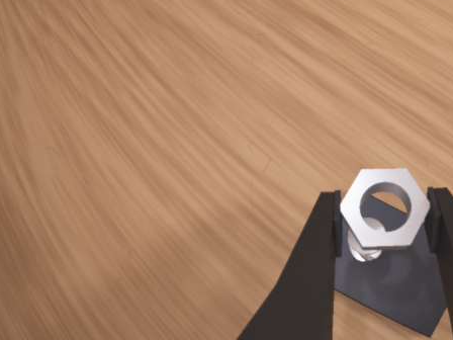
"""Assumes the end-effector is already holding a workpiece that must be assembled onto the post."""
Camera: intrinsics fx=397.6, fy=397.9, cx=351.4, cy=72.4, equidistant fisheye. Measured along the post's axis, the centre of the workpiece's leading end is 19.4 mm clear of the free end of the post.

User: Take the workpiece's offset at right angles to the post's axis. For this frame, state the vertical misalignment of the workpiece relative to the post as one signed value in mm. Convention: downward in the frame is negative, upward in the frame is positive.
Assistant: +5 mm
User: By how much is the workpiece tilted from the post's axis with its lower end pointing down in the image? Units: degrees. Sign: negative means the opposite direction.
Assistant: 0
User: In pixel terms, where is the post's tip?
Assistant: [367, 235]
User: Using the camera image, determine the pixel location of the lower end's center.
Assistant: [383, 214]
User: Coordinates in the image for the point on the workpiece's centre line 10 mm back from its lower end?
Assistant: [384, 208]
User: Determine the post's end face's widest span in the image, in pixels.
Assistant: 37
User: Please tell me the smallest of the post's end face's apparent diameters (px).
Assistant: 35
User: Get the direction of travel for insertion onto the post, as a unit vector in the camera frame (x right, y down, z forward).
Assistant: [0.02, 0.52, 0.85]
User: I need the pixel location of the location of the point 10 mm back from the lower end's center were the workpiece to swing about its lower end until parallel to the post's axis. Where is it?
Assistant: [384, 208]
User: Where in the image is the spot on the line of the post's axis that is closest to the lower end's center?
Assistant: [368, 228]
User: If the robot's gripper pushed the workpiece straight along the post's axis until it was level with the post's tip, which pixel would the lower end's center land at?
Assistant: [380, 223]
